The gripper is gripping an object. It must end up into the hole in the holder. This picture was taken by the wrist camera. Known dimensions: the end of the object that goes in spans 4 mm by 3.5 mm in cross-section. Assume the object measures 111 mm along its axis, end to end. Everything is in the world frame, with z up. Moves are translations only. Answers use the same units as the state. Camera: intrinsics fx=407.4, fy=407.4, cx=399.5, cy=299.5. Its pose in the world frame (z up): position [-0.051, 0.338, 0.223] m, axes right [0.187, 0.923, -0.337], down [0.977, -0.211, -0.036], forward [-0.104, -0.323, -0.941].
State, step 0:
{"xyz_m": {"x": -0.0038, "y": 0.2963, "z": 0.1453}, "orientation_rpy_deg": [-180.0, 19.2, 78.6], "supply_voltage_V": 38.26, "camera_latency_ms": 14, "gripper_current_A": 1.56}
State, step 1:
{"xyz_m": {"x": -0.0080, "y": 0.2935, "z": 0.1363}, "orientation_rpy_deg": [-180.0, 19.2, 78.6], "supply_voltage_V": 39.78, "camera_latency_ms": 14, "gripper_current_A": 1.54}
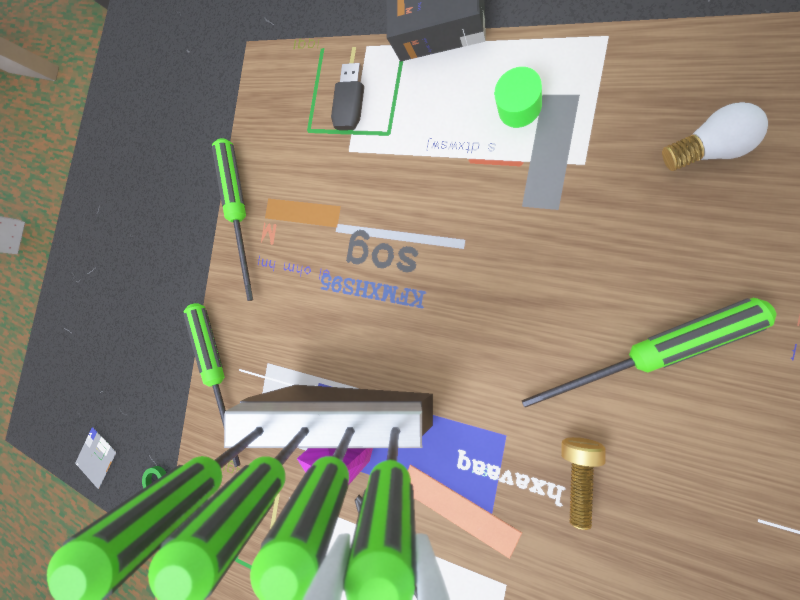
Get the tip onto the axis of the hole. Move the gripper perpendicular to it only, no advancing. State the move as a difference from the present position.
{"x": 0.0002, "y": 0.0003, "z": -0.0001}

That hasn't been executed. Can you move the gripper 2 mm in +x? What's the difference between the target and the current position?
{"x": 0.0020, "y": 0.0000, "z": 0.0000}
